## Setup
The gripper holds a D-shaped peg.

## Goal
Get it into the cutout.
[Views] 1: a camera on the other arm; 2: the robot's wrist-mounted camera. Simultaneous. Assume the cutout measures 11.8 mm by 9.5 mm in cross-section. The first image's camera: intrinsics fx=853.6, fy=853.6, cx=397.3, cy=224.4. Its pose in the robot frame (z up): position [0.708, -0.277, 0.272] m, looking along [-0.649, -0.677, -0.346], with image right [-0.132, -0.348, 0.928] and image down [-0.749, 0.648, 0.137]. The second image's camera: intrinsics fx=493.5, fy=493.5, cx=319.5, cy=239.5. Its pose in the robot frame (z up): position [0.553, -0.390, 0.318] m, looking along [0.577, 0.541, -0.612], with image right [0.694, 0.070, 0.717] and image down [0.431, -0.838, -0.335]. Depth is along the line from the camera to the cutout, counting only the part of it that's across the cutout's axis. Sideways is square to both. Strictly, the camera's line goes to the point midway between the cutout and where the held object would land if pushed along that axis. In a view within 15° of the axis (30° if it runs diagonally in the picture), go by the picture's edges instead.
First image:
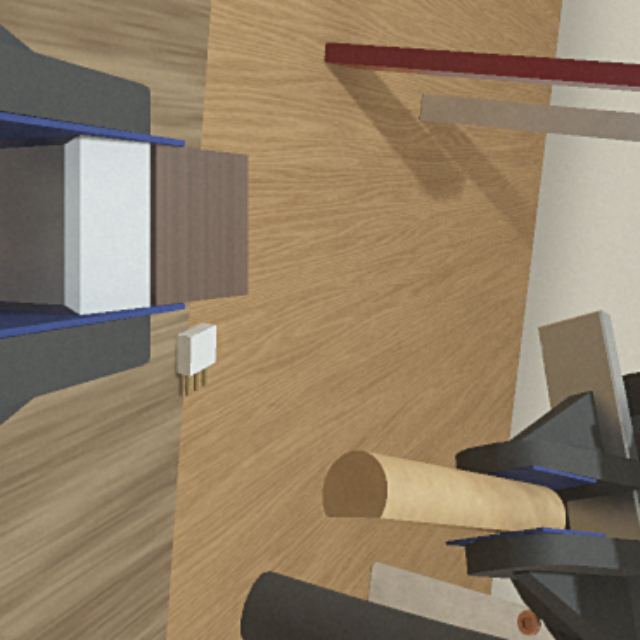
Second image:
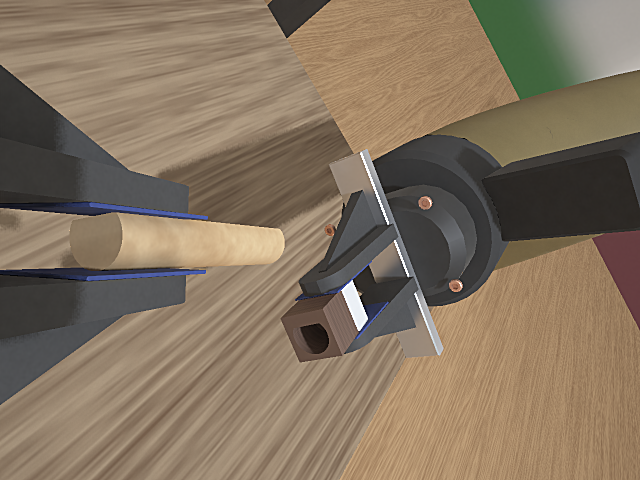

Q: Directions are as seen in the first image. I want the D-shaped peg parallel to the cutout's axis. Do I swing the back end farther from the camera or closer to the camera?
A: farther
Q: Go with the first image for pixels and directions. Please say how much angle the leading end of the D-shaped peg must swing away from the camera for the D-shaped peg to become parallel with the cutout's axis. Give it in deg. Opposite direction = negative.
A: -3.6
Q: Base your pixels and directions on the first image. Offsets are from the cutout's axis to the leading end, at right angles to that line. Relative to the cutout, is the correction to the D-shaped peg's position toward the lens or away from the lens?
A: Away from the lens
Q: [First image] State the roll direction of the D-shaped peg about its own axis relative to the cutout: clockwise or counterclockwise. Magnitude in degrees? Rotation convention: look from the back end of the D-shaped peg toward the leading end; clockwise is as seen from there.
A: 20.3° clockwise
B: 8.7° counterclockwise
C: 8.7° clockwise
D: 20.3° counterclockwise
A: C
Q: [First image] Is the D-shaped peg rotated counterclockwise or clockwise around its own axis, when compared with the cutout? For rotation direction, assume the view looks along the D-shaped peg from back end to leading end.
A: clockwise
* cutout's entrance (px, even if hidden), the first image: [193, 224]
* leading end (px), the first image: [354, 492]
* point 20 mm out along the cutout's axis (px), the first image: [293, 224]
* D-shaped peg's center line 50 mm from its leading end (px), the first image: [532, 515]
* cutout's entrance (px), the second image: [310, 336]
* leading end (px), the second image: [265, 243]
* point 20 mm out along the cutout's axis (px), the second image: [278, 374]
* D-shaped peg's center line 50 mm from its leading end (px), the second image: [106, 236]
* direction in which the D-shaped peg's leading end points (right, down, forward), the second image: [0.38, 0.03, 0.93]
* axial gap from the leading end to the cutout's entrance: 17.3 mm
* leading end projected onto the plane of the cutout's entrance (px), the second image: [297, 222]
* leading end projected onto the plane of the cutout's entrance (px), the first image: [272, 537]
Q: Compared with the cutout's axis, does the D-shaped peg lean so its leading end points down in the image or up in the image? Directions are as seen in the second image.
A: down
